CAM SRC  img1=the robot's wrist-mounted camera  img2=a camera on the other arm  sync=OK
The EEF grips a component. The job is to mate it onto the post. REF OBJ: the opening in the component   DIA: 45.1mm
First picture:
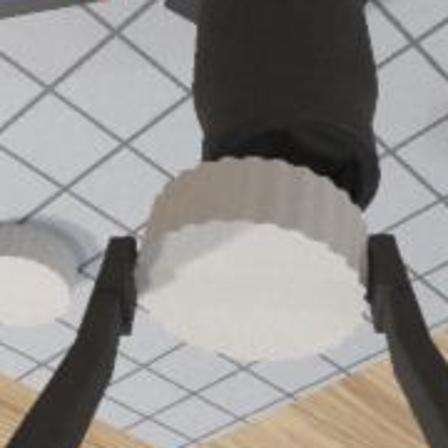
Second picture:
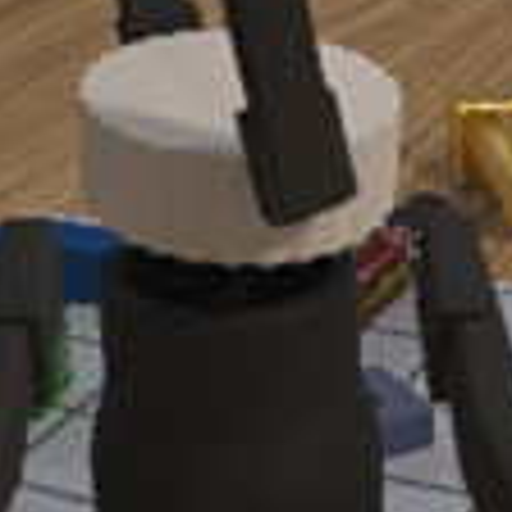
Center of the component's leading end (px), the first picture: (258, 234)
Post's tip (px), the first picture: (290, 183)
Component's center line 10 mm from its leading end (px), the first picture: (252, 270)
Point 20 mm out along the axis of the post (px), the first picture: (294, 247)
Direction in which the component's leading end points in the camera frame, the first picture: [0.12, -0.68, 0.72]
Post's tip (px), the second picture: (227, 263)
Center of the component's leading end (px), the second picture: (237, 187)
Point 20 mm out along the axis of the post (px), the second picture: (221, 151)
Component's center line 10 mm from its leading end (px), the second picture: (239, 130)
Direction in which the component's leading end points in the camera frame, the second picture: [-0.03, 0.93, 0.36]
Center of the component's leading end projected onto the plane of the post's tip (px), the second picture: (241, 282)
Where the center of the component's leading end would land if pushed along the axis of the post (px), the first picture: (257, 182)
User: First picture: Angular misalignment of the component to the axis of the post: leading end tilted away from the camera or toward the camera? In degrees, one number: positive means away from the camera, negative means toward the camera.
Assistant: -1
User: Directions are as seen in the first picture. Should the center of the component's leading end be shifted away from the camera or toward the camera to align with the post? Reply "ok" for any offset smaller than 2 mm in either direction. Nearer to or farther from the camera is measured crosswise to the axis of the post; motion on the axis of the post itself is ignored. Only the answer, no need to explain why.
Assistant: ok
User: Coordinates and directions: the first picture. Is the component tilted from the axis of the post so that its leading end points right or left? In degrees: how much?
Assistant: 7° right
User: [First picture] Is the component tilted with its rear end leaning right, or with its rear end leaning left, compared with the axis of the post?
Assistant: Left
